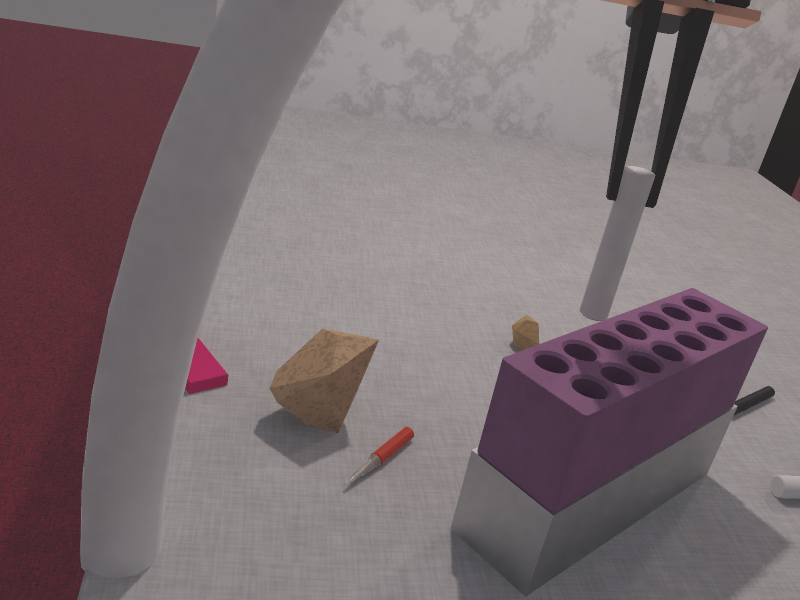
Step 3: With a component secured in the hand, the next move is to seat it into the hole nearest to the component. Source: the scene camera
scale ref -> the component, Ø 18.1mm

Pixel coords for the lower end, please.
x=593, y=314
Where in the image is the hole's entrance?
x=581, y=350
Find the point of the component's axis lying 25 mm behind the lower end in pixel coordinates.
x=604, y=279
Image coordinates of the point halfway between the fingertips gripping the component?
x=630, y=203
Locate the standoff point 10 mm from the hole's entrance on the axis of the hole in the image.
x=585, y=337
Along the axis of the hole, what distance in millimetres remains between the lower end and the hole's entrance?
26 mm
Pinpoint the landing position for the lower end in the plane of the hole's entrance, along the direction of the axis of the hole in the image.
x=581, y=349
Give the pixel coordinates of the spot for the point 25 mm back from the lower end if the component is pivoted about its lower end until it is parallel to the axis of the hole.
x=604, y=279
